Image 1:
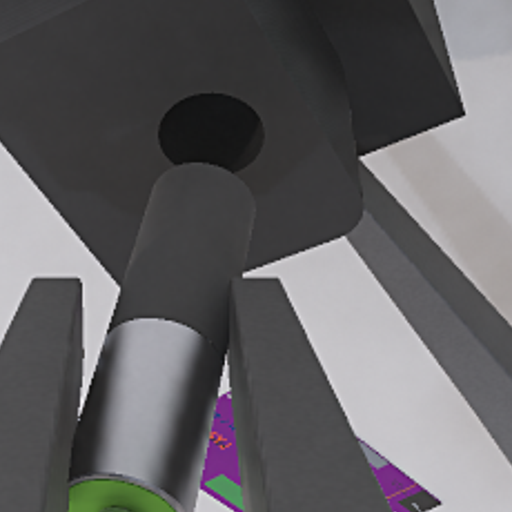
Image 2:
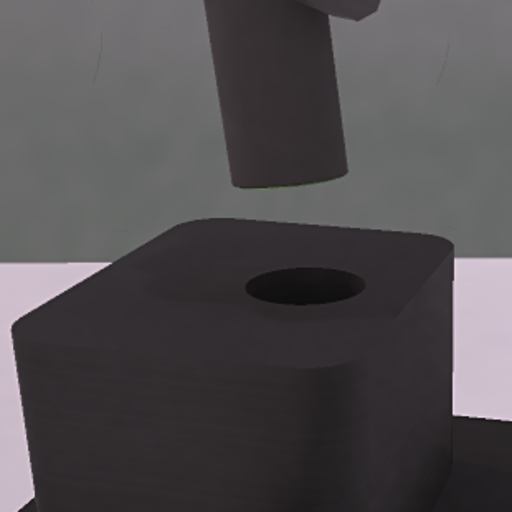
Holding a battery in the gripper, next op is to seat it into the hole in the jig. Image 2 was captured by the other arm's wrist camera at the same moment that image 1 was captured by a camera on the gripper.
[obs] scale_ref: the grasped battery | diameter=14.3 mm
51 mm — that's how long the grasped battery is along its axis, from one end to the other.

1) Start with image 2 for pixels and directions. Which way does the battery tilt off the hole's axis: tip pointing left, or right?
right
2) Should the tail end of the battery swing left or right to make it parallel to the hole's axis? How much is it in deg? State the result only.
right, 5 degrees
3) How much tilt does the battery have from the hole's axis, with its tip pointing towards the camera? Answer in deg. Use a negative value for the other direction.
7
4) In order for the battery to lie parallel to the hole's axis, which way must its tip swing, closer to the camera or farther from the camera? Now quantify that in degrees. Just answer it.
farther, 7 degrees
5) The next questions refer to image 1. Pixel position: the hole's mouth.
[211, 136]
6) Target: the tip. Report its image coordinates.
[203, 202]
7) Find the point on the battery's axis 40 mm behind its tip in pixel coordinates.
[141, 440]
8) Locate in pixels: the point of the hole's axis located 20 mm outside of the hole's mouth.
[209, 230]
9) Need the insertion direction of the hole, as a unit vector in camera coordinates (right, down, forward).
[0.05, -0.63, 0.78]
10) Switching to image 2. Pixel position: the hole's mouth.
[305, 285]
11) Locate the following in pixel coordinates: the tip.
[290, 181]
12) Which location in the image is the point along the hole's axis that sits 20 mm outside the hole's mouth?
[299, 128]
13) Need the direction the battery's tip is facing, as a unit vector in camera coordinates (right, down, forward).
[0.09, 0.95, 0.30]
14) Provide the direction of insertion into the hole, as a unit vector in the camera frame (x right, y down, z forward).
[-0.03, 0.92, 0.40]
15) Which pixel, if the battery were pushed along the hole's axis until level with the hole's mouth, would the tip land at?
[295, 285]
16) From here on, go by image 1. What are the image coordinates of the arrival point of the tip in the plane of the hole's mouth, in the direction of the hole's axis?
[204, 140]
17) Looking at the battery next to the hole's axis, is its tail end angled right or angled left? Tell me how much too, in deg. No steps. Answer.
left, 9 degrees
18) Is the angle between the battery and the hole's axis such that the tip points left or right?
right
